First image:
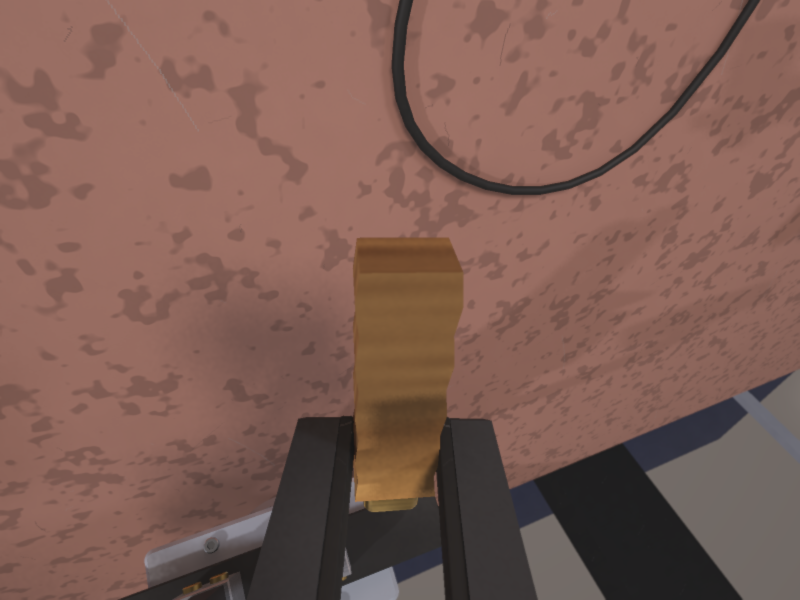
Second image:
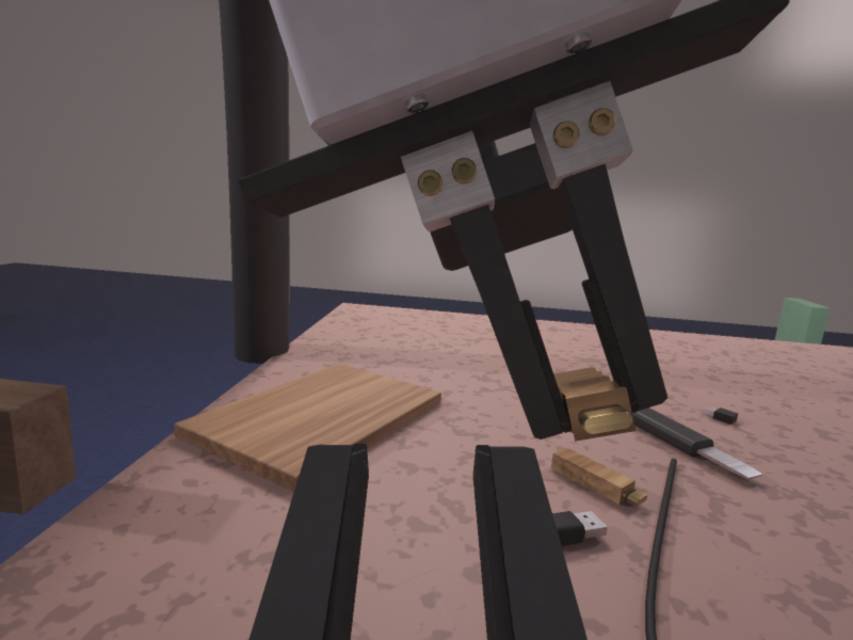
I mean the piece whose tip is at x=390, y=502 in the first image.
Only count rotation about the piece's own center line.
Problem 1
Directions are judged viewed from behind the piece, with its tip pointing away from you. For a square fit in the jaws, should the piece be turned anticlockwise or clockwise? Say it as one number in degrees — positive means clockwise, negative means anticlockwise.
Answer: 6
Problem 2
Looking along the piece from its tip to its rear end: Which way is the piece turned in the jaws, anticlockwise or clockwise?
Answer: Clockwise
